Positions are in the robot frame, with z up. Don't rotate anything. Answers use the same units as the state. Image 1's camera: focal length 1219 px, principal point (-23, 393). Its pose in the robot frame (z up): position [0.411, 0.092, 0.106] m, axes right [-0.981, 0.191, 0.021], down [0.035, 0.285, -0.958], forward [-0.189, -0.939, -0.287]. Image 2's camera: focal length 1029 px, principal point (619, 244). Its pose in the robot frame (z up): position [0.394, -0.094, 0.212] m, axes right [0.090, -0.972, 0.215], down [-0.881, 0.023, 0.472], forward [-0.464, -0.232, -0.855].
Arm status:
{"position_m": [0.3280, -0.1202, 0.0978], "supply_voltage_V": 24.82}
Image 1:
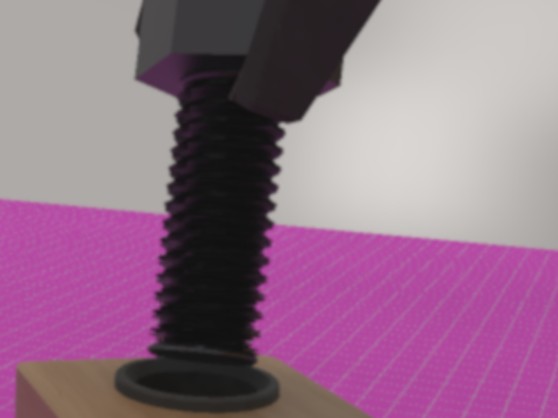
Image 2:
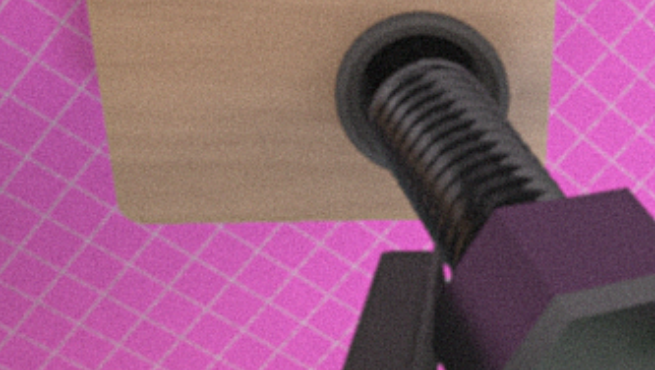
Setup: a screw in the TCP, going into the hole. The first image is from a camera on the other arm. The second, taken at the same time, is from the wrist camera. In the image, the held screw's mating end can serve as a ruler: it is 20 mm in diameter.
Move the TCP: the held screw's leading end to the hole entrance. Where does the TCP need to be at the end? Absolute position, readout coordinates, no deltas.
[0.3287, -0.1202, 0.0947]
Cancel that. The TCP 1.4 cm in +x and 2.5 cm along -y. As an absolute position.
[0.3420, -0.1452, 0.0978]
